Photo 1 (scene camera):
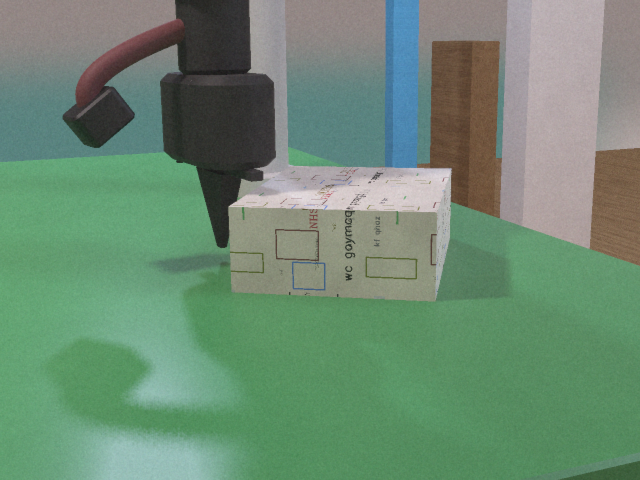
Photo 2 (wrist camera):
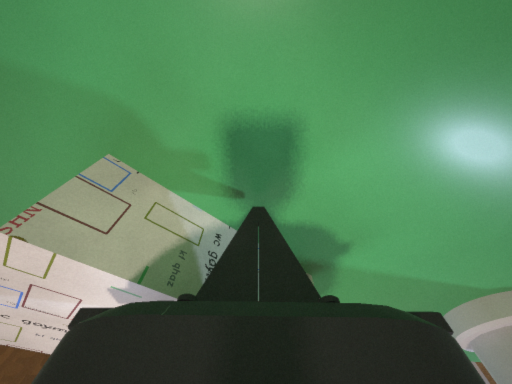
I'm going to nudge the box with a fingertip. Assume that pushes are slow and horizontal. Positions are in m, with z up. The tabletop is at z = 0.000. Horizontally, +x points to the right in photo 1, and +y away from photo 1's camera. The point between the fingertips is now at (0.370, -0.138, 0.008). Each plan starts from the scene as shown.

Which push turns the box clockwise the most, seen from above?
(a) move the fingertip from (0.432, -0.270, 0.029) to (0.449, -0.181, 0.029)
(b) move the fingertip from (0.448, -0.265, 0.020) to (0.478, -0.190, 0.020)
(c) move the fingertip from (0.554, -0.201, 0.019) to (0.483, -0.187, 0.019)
(c)

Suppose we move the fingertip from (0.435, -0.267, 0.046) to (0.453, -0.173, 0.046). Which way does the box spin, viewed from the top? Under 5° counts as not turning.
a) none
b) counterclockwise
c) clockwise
a

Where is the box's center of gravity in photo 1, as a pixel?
(352, 224)

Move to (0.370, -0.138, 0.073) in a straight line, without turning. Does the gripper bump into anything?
No.

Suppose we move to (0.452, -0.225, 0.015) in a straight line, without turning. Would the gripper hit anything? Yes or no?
Yes

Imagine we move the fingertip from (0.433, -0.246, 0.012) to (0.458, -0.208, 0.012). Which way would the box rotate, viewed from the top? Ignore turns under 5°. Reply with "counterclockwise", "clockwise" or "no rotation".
counterclockwise

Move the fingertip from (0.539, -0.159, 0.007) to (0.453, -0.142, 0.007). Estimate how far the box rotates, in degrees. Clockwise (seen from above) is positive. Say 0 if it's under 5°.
-24

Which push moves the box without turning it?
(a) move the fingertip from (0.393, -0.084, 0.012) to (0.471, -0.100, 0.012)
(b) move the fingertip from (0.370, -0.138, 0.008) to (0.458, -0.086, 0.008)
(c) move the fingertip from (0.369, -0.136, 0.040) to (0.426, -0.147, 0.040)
(c)

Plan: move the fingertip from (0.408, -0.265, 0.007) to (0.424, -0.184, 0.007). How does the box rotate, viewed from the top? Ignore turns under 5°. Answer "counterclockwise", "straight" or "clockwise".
clockwise

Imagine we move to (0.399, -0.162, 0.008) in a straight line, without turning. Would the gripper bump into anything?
Yes

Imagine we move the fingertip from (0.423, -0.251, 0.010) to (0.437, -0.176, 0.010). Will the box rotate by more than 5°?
Yes

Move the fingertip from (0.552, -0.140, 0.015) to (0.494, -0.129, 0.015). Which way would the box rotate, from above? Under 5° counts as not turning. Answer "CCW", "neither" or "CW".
CCW

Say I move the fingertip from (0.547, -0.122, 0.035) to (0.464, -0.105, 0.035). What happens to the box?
It slides, and turns counterclockwise by about 30° (seen from above).

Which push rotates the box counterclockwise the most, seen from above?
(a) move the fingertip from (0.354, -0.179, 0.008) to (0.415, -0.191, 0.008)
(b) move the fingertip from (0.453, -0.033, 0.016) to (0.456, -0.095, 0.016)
(a)
